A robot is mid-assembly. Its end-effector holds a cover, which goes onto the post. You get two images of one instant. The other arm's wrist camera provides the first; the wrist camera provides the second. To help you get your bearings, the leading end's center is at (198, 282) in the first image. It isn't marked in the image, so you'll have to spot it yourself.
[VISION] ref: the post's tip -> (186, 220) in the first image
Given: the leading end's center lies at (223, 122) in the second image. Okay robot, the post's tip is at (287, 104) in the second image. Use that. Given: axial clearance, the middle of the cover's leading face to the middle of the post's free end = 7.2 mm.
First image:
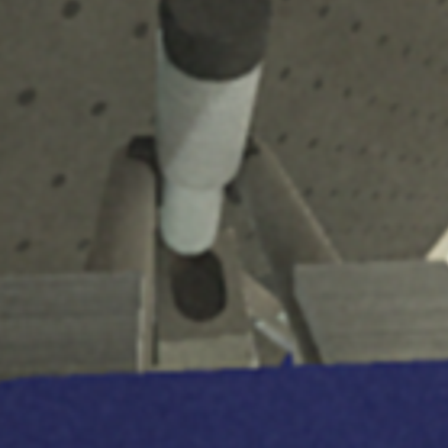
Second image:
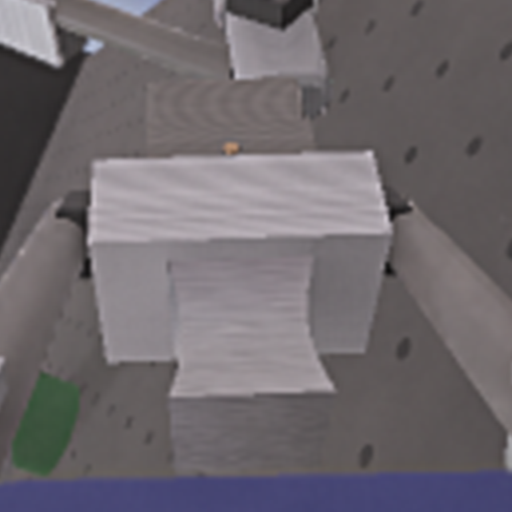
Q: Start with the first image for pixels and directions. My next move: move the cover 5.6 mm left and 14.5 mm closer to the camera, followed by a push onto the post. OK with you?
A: No. That move goes the wrong way. Move the cover 5.6 mm left and 14.5 mm farther from the camera. Then push it straight on.
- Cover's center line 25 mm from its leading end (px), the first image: (193, 320)
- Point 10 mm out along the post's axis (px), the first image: (184, 237)
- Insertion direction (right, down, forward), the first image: [0.05, -0.58, -0.82]
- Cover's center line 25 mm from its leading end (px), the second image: (230, 203)
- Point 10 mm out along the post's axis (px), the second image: (293, 133)
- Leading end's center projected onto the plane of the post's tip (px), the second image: (220, 101)
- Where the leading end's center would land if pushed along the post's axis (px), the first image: (200, 271)
